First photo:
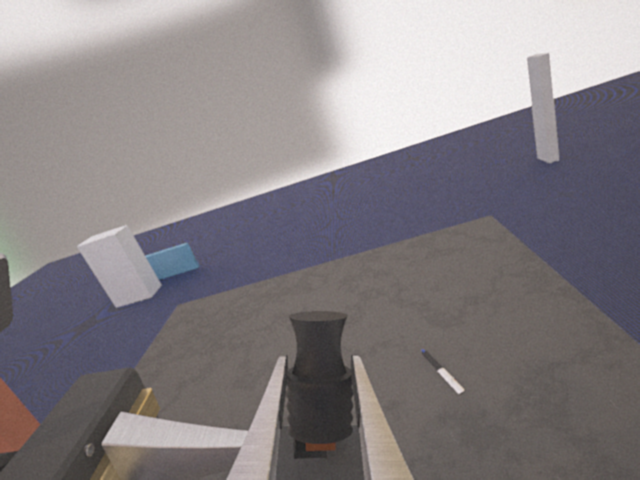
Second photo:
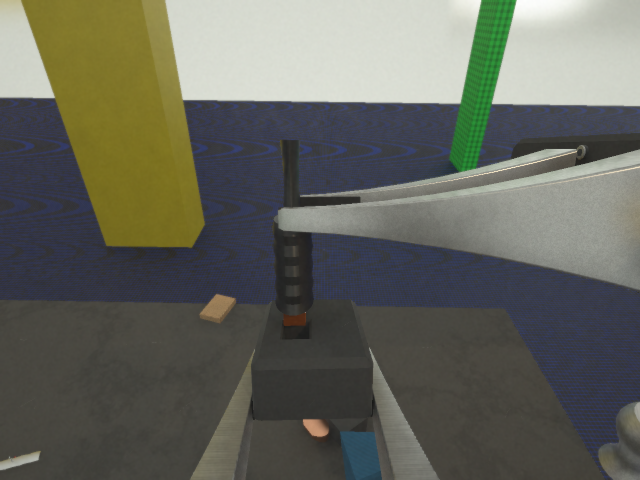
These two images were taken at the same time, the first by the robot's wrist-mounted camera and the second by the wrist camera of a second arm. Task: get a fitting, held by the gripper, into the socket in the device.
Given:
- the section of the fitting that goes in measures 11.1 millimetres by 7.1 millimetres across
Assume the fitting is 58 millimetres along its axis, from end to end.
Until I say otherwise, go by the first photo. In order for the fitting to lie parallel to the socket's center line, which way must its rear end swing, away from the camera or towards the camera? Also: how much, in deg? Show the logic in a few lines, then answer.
Tip at (320, 442)
50 mm back along its center line: (318, 336)
If it were straight, that would be at (319, 336)
The difference has a component of 0.4 px away from the camera
At about 1.81 px/mm, that's 0.4 / 1.81 = 0.2 mm
Its rear end leans asin(0.2 / 50) = 0° that way
=> 0°
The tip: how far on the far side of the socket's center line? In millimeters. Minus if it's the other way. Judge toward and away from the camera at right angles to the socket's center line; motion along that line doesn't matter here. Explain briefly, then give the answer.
The first photo: tip at (320, 442), socket at (310, 447)
The second photo: tip at (295, 318), socket at (296, 328)
Let g be the gap along the axis, d the offset away from the first photo's camera, and s the offset to the right in the first photo
s ≈ 3.9 mm
In the first photo it looks 1.4 mm out along the axis: 0.63 g + 0.78 d - 0.01 s = 1.4
In the second photo it looks 3.4 mm out along the axis: 0.89 g + 0.01 d + 0.46 s = 3.4
Solving: g = 1.8 mm, d = 0.4 mm
=> +0.4
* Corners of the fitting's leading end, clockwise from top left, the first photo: (307, 435), (333, 435), (334, 450), (306, 450)
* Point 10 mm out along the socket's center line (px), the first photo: (310, 428)
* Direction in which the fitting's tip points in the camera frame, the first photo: [0.01, 0.93, 0.37]
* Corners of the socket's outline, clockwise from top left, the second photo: (284, 320), (309, 319), (309, 337), (281, 338)
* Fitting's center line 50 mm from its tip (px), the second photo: (291, 167)
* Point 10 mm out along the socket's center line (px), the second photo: (295, 300)
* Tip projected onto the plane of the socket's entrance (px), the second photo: (295, 323)
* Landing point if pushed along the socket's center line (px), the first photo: (320, 446)
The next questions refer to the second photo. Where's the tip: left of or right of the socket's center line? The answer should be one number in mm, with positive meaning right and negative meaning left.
-0.2
